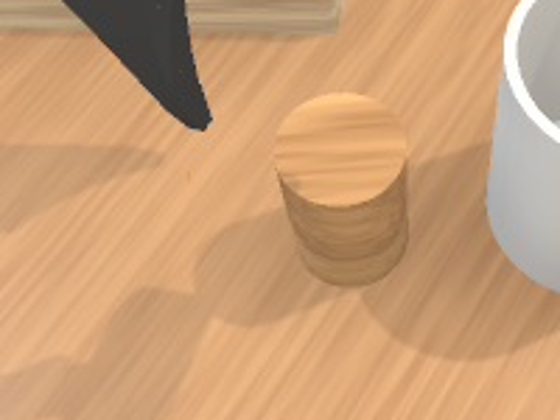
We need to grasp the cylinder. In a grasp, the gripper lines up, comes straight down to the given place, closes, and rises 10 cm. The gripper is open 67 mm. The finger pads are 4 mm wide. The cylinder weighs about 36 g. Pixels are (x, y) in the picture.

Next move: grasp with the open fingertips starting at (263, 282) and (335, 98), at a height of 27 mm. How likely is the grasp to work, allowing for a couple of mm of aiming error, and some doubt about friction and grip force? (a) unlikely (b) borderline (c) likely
b
